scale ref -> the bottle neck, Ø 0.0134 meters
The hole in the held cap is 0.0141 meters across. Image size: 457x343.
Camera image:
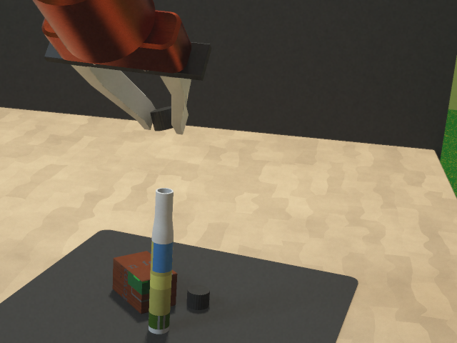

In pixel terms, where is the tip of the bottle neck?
(164, 190)

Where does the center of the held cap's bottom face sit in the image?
(167, 127)

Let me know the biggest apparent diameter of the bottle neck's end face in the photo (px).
18

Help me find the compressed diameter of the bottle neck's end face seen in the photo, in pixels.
6

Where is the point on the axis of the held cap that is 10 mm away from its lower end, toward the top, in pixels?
(164, 114)

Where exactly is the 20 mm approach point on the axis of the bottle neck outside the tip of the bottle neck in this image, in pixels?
(165, 165)

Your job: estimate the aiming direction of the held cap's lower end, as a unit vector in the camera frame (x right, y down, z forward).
[0.22, 0.95, 0.21]

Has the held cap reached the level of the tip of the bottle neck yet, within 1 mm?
No

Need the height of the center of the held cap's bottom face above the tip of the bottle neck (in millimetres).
48

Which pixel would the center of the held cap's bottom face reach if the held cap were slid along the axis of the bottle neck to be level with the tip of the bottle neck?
(164, 188)

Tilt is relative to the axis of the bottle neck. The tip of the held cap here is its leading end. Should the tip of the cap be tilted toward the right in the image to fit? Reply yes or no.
no

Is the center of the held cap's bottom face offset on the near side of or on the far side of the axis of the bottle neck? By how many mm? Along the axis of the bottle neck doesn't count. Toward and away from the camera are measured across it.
Hard to tell from this view: somewhere between 3 mm to the near side and 7 mm to the far side. I'd look again from closer, or from another side.

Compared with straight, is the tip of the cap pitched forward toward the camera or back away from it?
The tip is pitched forward toward the camera.

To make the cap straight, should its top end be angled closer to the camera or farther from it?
It should be angled closer to the camera.
